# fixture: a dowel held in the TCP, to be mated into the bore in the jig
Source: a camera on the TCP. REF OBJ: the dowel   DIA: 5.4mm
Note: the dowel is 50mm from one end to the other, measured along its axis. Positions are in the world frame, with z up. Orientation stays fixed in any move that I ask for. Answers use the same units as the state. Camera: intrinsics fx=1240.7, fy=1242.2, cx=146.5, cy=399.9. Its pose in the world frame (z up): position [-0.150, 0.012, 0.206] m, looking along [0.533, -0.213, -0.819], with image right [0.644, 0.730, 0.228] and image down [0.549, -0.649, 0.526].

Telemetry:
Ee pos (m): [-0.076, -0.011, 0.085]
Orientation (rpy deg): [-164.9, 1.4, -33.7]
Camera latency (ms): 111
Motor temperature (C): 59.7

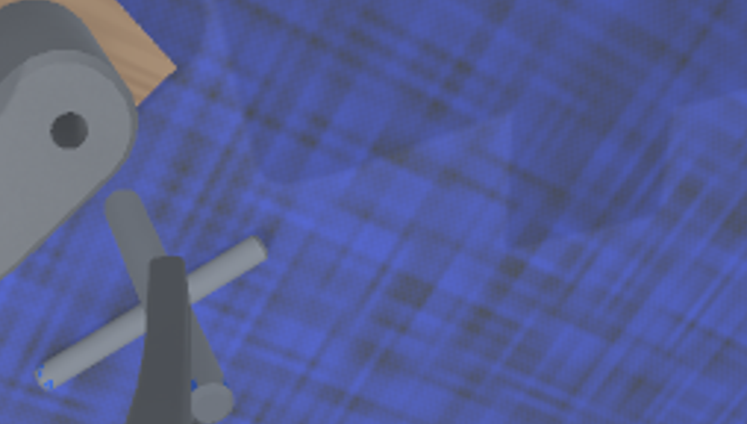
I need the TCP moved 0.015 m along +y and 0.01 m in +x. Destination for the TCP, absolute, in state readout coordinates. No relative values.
[-0.066, 0.004, 0.085]
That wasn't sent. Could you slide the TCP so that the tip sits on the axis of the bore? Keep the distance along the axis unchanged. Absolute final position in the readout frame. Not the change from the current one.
[-0.082, -0.011, 0.085]
